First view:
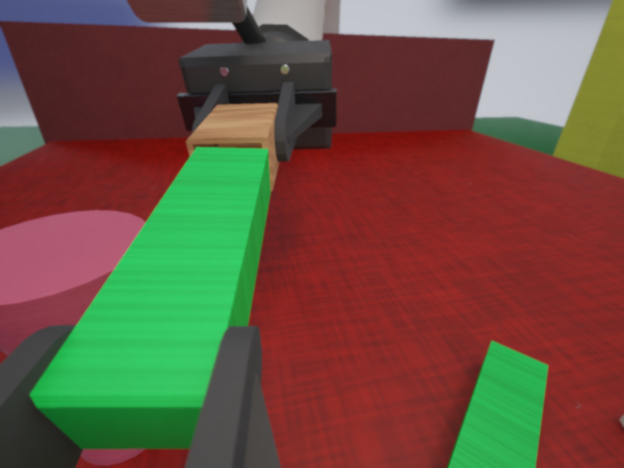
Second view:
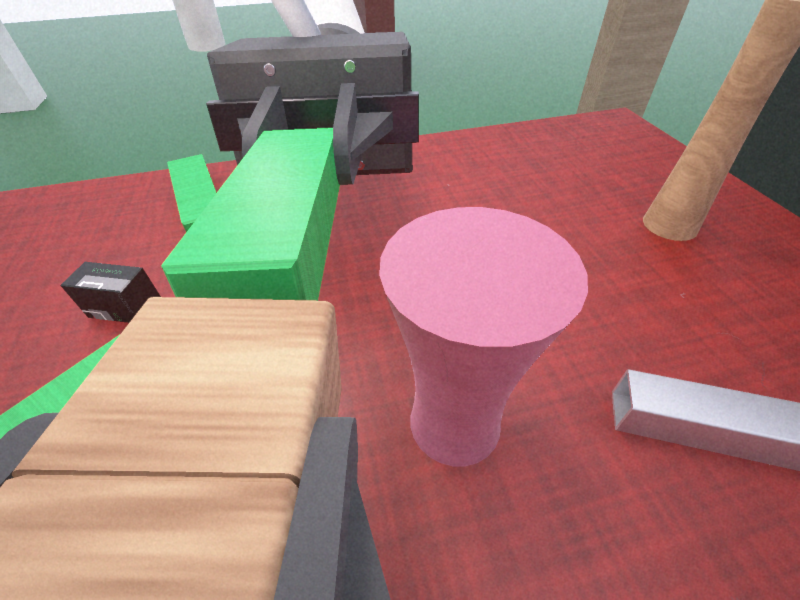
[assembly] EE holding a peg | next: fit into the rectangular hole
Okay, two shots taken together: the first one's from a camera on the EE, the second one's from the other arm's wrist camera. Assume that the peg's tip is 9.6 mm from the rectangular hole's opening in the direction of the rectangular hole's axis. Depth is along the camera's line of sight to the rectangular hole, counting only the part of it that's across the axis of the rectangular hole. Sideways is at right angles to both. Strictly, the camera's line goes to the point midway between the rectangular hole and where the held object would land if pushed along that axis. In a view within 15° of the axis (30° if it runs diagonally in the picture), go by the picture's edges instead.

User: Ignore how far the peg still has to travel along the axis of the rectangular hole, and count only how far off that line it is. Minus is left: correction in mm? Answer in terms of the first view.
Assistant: -1.9 mm
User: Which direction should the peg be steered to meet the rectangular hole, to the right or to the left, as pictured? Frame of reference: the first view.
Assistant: It should be steered to the left.
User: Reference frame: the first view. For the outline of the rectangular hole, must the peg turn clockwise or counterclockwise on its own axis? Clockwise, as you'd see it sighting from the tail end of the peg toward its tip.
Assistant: counterclockwise
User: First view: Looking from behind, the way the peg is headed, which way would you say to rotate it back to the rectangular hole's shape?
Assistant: Counterclockwise.
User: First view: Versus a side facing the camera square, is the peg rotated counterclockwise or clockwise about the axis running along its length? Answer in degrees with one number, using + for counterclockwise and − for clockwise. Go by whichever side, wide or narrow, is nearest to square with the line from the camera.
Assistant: 25
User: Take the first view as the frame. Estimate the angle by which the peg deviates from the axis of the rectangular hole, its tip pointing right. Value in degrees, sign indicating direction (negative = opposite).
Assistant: -2
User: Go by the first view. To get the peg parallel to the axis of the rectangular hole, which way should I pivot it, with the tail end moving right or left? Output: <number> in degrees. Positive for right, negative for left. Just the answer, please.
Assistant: -2
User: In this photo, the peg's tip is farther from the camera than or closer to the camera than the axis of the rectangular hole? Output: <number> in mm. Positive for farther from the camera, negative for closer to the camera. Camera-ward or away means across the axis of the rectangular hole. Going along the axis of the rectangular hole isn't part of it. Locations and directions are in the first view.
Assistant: -5.4
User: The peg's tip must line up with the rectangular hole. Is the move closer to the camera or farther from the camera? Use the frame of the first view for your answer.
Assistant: farther
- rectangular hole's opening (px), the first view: x=231, y=166
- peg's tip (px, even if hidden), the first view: x=236, y=169
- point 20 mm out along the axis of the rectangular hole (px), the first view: x=219, y=191
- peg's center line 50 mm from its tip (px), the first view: x=202, y=257
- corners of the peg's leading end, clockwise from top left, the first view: x=201, y=149, x=265, y=150, x=267, y=187, x=208, y=186
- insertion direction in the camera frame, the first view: [0.02, -0.61, 0.79]
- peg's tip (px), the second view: x=240, y=303
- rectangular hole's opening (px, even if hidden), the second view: x=252, y=350
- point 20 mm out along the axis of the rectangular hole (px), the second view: x=277, y=287
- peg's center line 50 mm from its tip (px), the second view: x=285, y=199
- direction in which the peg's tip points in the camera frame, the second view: [0.04, 0.61, -0.79]
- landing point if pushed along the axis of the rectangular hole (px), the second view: x=224, y=336
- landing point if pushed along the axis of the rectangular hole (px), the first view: x=240, y=158
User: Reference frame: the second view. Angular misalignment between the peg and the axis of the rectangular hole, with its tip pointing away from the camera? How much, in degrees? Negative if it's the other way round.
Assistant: -1
